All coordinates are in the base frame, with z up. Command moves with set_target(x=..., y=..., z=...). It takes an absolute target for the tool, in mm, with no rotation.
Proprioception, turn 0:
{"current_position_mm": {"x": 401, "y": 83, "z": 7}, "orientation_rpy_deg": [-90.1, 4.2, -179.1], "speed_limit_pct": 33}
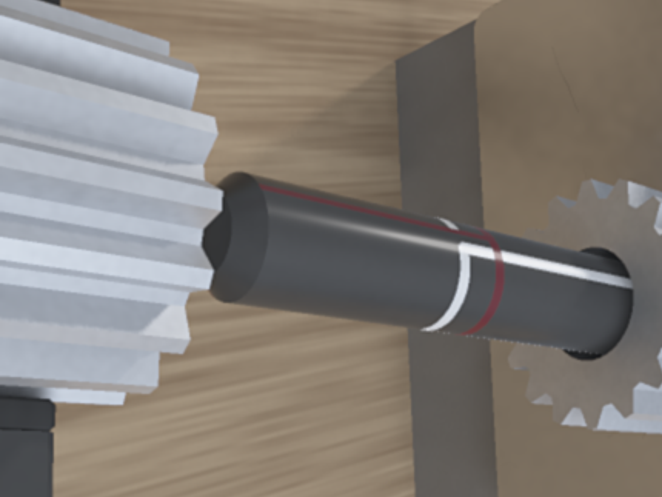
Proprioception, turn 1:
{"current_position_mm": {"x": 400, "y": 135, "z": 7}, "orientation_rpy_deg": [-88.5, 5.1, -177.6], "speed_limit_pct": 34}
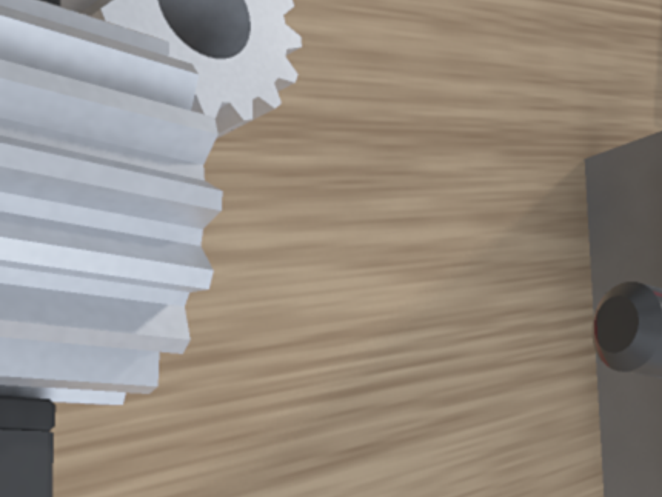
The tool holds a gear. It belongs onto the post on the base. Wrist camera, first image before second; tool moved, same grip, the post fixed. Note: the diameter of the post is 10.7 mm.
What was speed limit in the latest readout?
34%
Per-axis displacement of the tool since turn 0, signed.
{"x": -1, "y": 52, "z": 0}
